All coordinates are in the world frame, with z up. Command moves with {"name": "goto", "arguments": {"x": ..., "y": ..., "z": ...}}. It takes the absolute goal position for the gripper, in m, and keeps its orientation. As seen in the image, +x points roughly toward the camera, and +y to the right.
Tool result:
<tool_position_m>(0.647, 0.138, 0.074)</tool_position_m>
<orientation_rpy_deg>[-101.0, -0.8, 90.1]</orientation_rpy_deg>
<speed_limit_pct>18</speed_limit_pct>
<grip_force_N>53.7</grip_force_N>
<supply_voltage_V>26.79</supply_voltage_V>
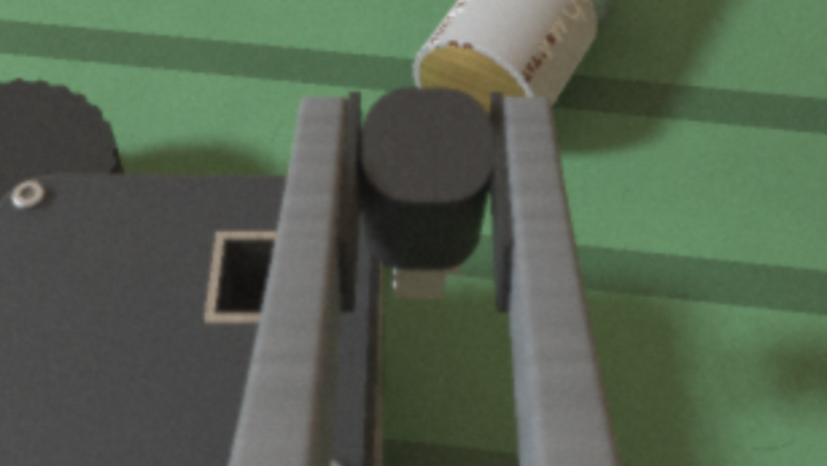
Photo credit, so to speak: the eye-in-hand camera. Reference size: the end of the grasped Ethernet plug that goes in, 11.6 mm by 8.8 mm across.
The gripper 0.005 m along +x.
{"name": "goto", "arguments": {"x": 0.652, "y": 0.138, "z": 0.074}}
